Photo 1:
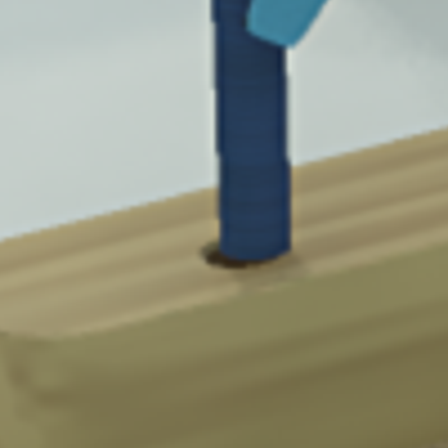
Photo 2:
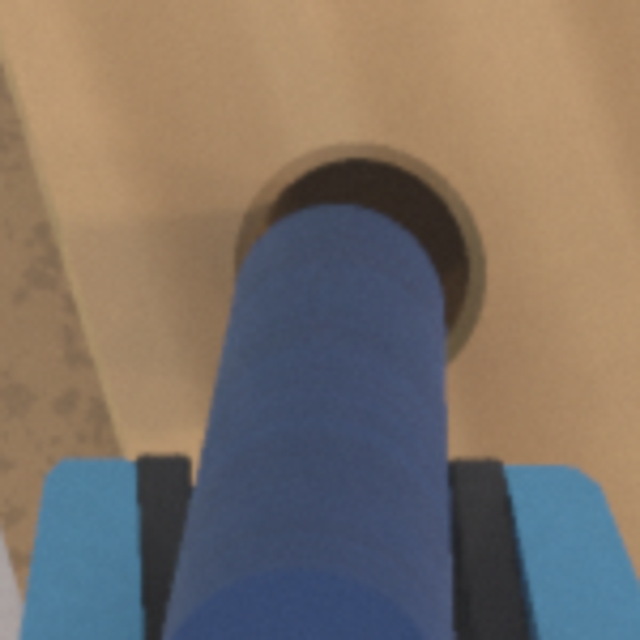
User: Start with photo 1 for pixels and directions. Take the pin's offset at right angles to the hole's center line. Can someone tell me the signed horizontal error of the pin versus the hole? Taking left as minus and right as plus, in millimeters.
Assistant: +1 mm

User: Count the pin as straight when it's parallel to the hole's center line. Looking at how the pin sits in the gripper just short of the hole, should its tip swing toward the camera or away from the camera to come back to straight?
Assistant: Its tip should swing 3° away from the camera.

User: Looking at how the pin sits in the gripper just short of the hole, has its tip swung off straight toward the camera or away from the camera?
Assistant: Its tip has swung 3° toward the camera.

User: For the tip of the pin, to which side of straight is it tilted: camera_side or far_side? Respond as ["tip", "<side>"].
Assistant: ["tip", "camera_side"]

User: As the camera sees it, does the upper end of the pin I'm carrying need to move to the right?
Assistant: No

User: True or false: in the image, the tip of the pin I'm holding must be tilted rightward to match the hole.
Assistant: True
